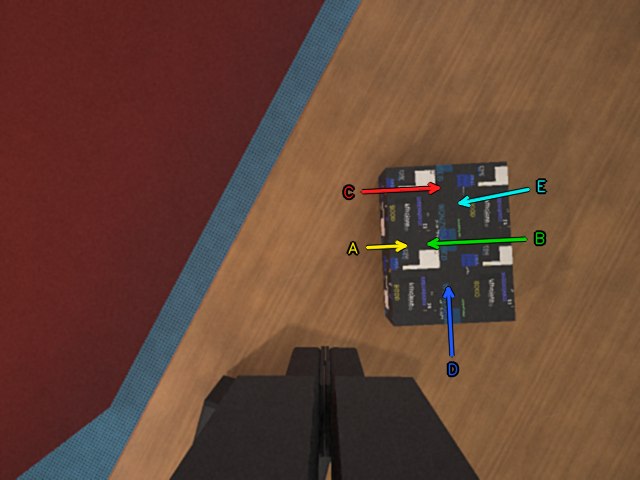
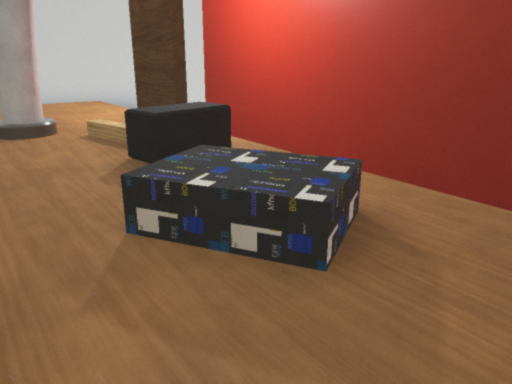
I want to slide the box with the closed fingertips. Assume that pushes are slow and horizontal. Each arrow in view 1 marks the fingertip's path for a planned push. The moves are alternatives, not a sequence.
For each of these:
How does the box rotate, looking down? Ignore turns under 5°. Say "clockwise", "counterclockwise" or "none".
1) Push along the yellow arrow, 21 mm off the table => none
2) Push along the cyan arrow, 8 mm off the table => counterclockwise
